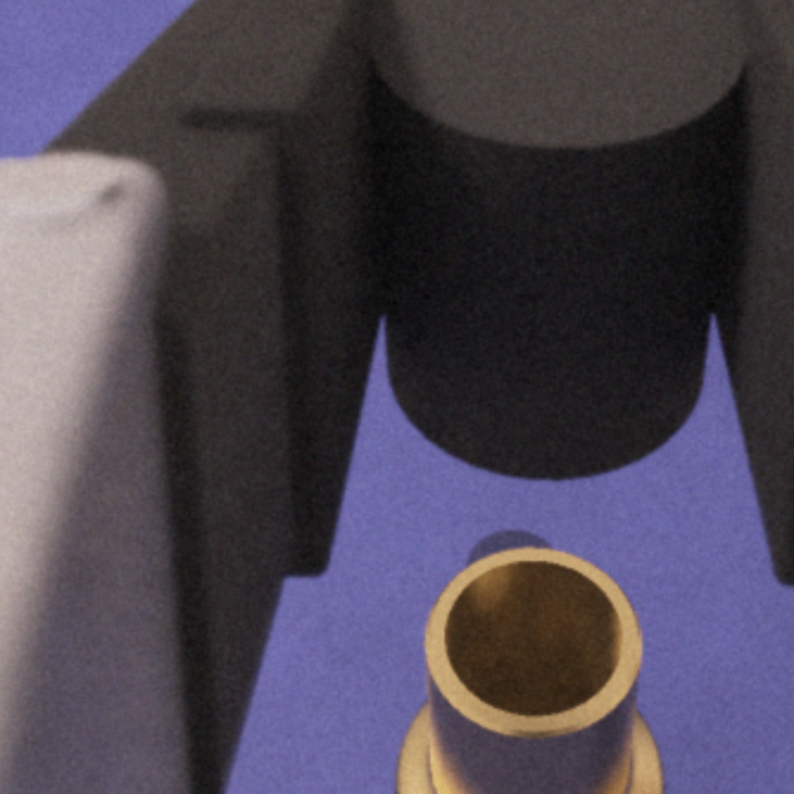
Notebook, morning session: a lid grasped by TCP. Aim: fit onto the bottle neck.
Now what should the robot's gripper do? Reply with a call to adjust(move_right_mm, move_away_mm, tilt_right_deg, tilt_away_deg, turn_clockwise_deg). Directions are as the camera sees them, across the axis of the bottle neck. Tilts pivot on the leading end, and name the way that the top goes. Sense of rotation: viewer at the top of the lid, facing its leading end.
adjust(-0.3, 0.3, 0, 0, 0)

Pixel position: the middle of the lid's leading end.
(545, 357)

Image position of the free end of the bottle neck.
(533, 634)

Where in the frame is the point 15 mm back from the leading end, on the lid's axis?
(551, 193)

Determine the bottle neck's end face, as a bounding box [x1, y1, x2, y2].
[425, 545, 642, 735]

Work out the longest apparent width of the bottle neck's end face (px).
217 px

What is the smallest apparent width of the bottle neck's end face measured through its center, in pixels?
189 px

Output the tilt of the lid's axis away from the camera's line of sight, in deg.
44°

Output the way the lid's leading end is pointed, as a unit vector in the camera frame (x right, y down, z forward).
[-0.01, 0.78, 0.62]

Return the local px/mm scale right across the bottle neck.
12.0

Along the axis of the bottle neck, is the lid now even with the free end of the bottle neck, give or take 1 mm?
No

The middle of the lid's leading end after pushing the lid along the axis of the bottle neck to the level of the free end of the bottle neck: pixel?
(537, 638)
